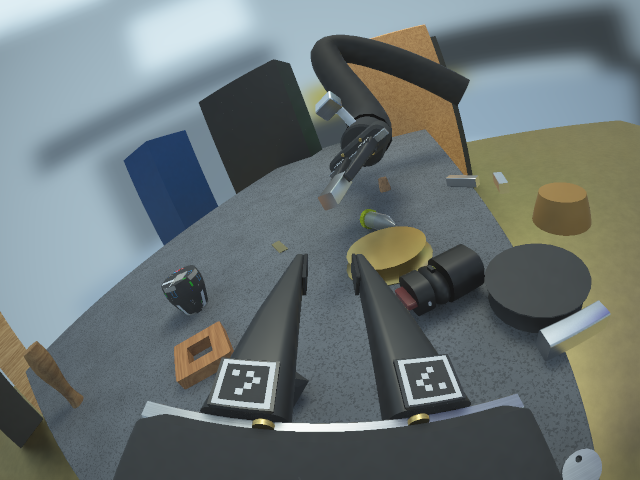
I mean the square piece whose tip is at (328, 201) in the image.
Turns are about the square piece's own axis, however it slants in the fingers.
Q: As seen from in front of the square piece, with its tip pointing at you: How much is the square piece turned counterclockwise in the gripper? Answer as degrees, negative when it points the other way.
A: -17
